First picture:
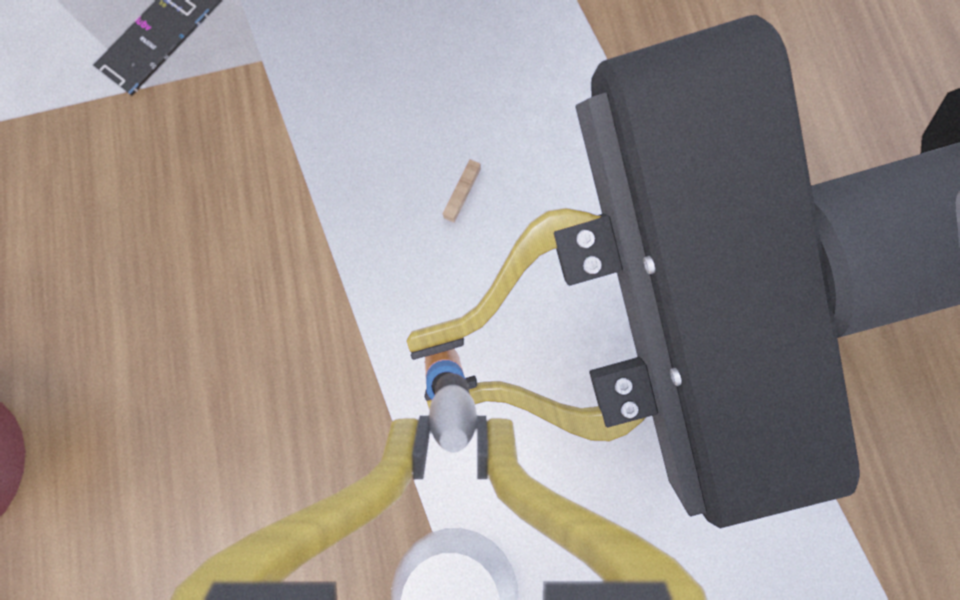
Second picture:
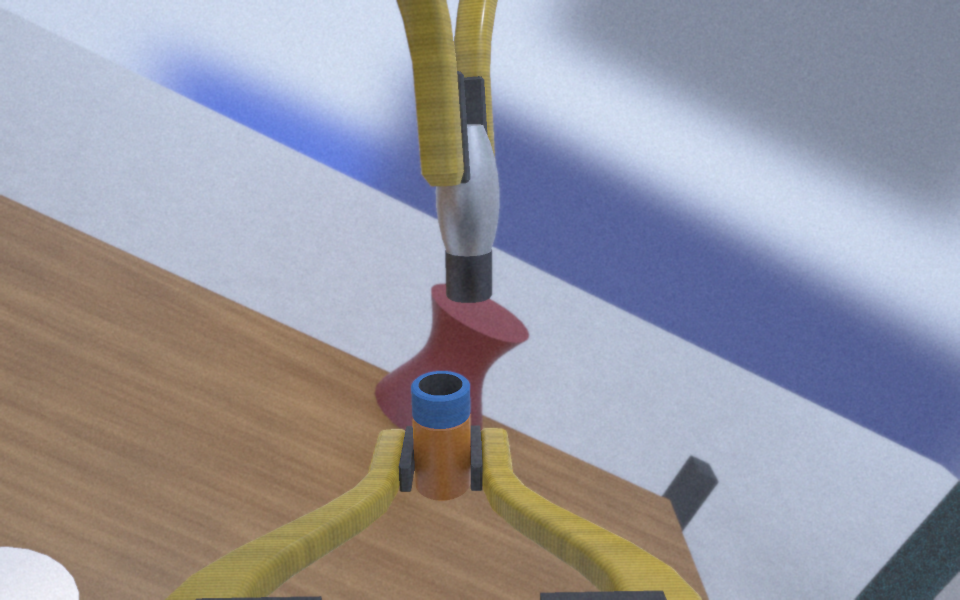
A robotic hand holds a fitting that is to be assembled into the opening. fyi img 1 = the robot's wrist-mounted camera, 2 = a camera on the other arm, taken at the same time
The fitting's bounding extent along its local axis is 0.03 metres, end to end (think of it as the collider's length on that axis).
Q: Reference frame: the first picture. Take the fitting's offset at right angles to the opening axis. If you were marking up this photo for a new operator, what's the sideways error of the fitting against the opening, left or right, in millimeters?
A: Right, 1 mm
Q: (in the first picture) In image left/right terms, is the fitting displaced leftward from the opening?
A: No
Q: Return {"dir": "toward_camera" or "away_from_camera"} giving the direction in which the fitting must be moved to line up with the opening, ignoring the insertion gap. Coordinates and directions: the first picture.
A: {"dir": "away_from_camera"}
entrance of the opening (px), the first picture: (446, 386)
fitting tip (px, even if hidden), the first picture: (452, 388)
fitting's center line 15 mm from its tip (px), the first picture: (452, 411)
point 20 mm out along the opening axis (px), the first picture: (450, 411)
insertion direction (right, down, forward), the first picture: [-0.10, -0.19, 0.98]
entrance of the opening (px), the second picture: (440, 384)
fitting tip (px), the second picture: (469, 295)
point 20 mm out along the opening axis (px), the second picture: (438, 289)
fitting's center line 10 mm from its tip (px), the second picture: (468, 242)
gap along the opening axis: 19 mm
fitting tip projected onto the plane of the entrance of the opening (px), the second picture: (469, 389)
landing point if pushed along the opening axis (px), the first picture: (447, 365)
